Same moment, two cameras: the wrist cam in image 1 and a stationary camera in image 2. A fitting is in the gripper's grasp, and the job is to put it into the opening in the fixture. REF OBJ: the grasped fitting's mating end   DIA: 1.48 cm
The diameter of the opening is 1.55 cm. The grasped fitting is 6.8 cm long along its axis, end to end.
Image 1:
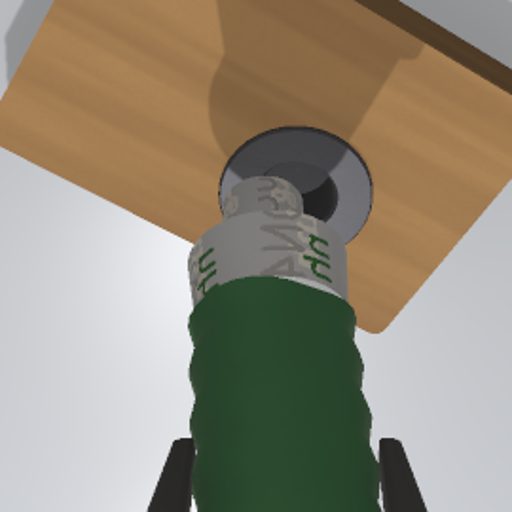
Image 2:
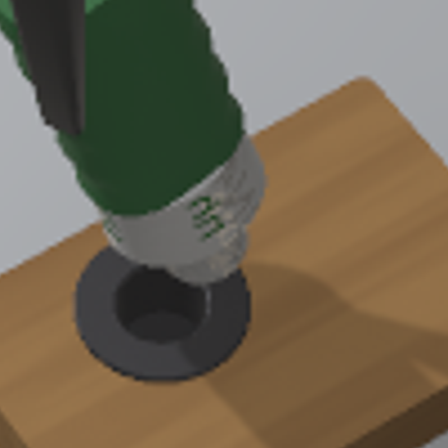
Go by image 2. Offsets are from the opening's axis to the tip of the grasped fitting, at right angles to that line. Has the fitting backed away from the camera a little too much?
Yes
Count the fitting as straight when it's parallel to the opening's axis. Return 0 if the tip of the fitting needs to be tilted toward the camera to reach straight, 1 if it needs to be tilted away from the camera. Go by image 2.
1
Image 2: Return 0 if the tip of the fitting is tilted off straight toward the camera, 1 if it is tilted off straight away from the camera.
0
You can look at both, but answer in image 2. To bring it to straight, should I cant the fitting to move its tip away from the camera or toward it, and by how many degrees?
Tip away from the camera, 2.3°
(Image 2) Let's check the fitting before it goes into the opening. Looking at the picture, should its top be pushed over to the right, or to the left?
Right
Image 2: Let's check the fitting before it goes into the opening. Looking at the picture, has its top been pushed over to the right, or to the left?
Left
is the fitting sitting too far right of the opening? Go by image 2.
yes
